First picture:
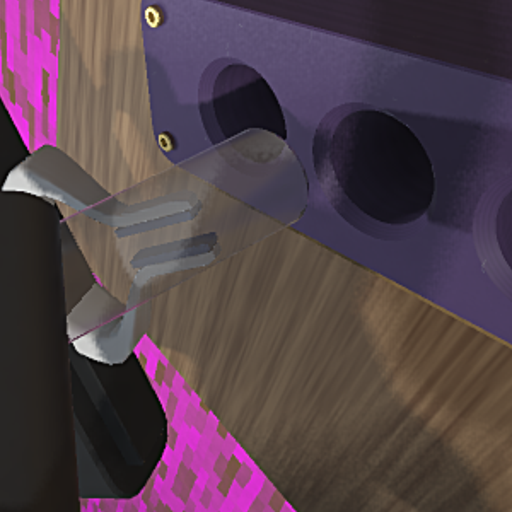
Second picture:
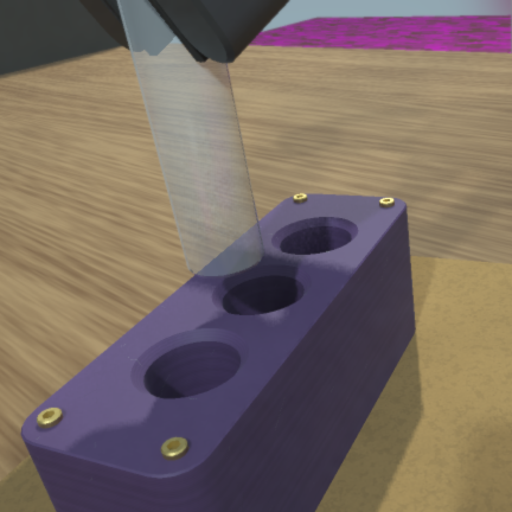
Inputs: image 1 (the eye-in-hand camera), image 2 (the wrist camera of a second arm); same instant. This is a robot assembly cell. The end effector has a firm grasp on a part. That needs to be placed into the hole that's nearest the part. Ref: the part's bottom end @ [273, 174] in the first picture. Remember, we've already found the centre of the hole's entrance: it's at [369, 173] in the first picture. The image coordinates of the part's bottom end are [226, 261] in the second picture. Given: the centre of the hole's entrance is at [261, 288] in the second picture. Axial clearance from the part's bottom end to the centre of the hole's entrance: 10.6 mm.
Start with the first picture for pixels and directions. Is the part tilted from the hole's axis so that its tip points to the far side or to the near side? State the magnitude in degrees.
0.0°
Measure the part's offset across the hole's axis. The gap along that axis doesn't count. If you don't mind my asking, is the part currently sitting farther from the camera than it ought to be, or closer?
farther
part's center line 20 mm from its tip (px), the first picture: [165, 229]
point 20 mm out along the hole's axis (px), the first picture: [263, 230]
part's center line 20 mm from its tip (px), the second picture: [204, 166]
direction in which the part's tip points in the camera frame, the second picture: [0.13, 0.87, 0.48]
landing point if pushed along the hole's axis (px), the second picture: [237, 306]
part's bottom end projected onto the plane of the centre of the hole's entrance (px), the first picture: [326, 147]
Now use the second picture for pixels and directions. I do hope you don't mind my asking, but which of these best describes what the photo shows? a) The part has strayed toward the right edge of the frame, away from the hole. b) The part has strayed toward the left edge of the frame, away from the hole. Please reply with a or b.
b
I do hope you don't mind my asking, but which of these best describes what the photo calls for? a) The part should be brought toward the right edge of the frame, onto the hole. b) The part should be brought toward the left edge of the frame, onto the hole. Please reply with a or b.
a
